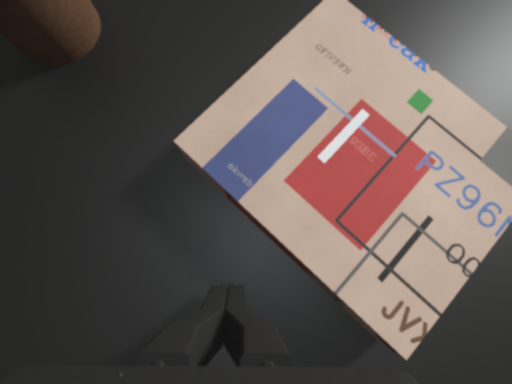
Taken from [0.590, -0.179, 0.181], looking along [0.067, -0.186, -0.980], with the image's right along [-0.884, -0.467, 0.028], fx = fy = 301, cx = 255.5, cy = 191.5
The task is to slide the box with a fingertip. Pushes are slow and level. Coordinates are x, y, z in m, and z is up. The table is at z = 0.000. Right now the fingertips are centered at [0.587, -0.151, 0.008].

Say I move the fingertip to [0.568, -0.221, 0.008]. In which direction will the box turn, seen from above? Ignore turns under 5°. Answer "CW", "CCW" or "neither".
neither

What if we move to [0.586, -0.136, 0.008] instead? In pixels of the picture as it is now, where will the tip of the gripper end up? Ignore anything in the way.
[215, 327]
